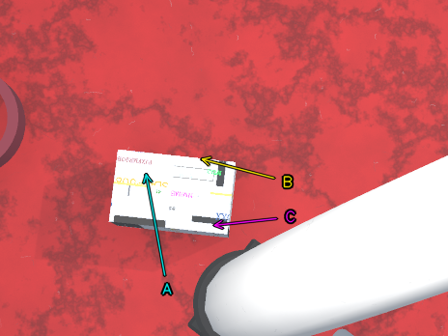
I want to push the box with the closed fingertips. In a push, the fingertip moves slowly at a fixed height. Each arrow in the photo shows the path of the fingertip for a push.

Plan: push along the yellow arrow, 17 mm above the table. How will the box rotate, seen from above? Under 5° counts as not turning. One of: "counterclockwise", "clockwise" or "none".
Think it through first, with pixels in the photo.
The push goes from (274, 178) to (202, 159).
In the photo, it goes mostly left.
The center of mass is at (174, 194).
The push's line passes above the center of mass.
Pushing left, above the center of mass, turns it counterclockwise.
Answer: counterclockwise
